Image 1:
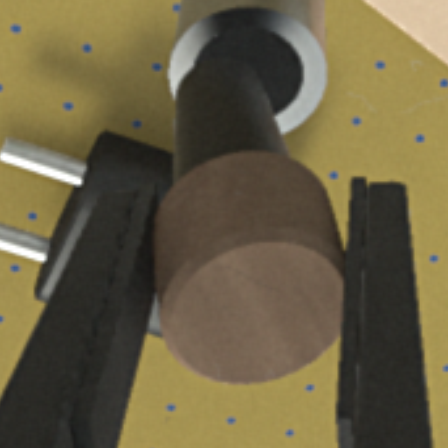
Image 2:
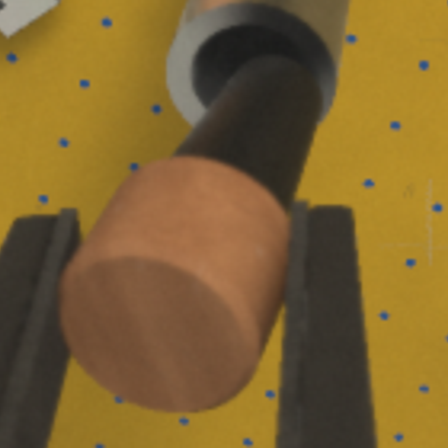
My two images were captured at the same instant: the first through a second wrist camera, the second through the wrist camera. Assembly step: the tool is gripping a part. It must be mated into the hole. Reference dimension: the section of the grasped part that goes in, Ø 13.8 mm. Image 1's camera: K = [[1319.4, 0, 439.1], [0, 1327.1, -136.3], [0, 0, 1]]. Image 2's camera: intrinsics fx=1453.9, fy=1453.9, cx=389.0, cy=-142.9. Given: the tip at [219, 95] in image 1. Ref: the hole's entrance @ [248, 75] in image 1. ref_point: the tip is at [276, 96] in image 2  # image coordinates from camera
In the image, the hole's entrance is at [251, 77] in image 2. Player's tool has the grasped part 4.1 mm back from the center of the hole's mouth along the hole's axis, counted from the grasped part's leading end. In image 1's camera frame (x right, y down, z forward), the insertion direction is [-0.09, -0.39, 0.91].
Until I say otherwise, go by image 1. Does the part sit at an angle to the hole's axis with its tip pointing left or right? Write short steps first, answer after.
Tip at [219, 95]
30 mm back along its center line: [248, 249]
If it were straight, that would be at [202, 254]
The difference has a component of 45.5 px right
At about 9.63 px/mm, that's 45.5 / 9.63 = 4.7 mm
Its tail end leans asin(4.7 / 30) = 9° that way, so its tip points left
So: Left
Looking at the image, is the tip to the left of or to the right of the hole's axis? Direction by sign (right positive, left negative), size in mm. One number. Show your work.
Tip at [219, 95], hole at [248, 75]
Gap along the axis ≈ 4.1 mm
Pushed straight in, it lands at [221, 77]
Its miss has a component of 27.2 px left
Scale that way ≈ 7.87 px/mm
Offset = 27.2 / 7.87 = 3.5 mm
So: -3.5
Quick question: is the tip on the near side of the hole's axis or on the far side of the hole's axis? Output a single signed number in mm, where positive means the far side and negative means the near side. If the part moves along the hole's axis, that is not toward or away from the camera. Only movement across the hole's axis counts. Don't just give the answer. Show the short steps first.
Image 1: tip at [219, 95], hole at [248, 75]
Image 2: tip at [276, 96], hole at [251, 77]
Let g be the gap along the axis, d the offset away from image 1's camera, and s the offset to the right in image 1
s ≈ -3.4 mm
In image 1 it looks 2.6 mm out along the axis: 0.53 g + 0.85 d + 0.02 s = 2.6
In image 2 it looks 1.4 mm out along the axis: 0.54 g - 0.83 d + 0.1 s = 1.4
Solving: g = 4.1 mm, d = 0.6 mm
So: 0.6
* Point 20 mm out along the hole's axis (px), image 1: [241, 169]
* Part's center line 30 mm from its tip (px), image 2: [189, 265]
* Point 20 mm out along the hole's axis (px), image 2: [224, 180]
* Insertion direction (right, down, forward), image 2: [0.05, -0.39, 0.92]
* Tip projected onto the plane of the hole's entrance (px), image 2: [281, 77]
